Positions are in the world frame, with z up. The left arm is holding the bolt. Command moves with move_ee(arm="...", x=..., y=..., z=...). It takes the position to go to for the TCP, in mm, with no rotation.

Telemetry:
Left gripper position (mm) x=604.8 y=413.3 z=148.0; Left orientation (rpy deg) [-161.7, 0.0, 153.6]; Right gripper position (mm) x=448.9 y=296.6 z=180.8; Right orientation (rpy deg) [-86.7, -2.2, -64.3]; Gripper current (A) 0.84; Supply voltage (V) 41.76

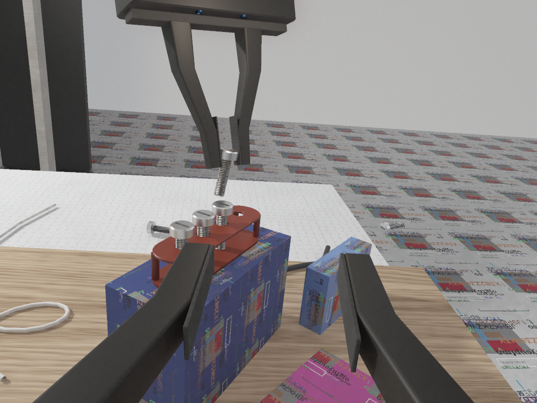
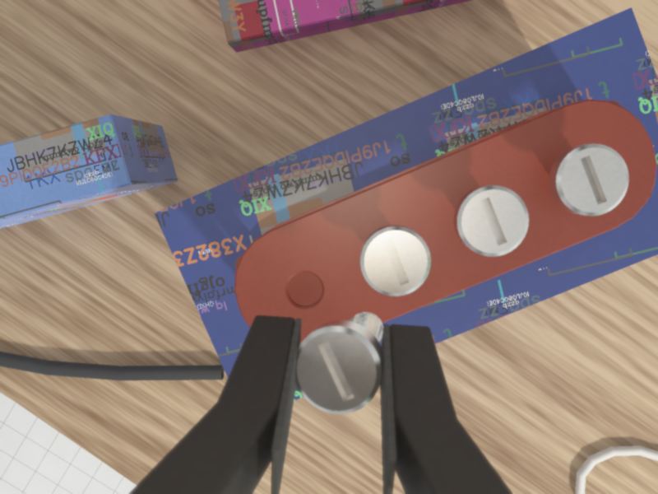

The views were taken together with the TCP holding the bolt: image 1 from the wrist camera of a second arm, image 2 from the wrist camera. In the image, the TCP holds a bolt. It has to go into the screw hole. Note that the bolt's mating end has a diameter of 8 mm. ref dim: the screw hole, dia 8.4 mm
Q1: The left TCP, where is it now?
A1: x=604.8 y=413.3 z=148.0

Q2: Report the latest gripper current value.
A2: 0.84 A

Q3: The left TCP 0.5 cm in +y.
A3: move_ee(arm="left", x=604.8, y=418.3, z=148.0)
